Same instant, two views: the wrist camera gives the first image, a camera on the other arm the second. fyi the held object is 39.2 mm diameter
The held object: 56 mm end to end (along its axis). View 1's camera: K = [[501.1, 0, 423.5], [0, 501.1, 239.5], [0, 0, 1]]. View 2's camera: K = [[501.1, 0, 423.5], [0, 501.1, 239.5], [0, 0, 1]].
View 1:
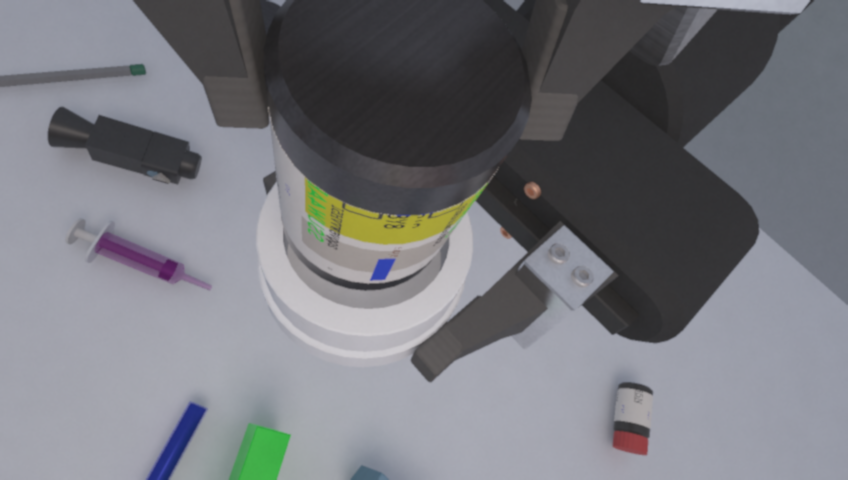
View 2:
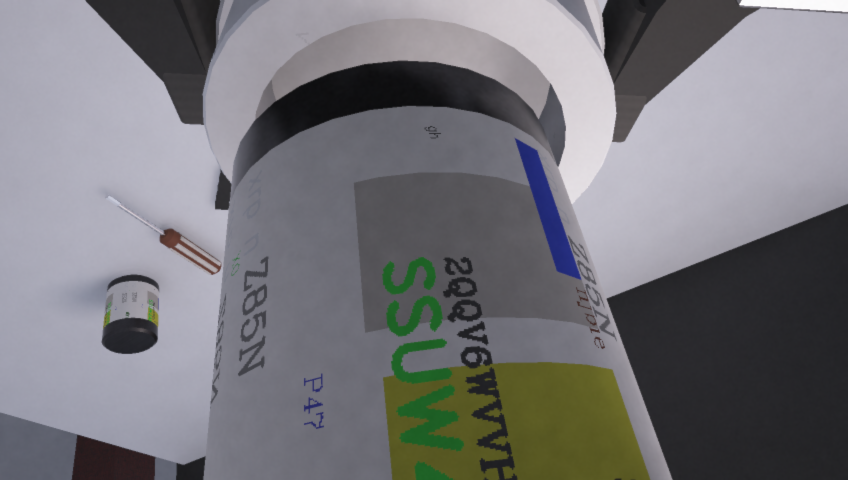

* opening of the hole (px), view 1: [368, 230]
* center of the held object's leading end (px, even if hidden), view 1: [365, 214]
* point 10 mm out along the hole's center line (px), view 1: [370, 209]
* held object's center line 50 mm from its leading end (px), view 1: [400, 82]
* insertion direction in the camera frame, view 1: [-0.15, 0.46, 0.88]
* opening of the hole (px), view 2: [411, 159]
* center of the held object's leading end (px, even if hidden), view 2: [394, 177]
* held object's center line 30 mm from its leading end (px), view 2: [425, 412]
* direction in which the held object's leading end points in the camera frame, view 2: [-0.13, -0.83, 0.53]
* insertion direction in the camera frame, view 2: [-0.01, -0.82, 0.57]
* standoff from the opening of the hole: 4.0 mm
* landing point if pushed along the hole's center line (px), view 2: [394, 155]
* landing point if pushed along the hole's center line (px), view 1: [364, 222]
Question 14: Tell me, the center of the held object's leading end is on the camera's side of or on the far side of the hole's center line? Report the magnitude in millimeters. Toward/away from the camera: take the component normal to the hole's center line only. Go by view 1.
far side, 2.0 mm
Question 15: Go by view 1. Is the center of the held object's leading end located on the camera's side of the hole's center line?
no
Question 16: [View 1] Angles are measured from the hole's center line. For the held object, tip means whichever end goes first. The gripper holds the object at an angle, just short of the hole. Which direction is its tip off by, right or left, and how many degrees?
Left, 4 degrees
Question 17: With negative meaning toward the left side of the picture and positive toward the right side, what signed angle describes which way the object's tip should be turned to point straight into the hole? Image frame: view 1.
+4°
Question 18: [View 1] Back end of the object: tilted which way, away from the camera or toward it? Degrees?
Toward the camera, 6°
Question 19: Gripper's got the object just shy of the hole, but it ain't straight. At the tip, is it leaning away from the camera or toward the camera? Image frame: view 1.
Away
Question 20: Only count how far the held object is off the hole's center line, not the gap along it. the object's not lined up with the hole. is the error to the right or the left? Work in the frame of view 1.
to the left
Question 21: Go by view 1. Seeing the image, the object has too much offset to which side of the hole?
The left
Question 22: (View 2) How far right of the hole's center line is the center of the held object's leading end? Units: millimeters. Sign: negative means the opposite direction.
-2.2
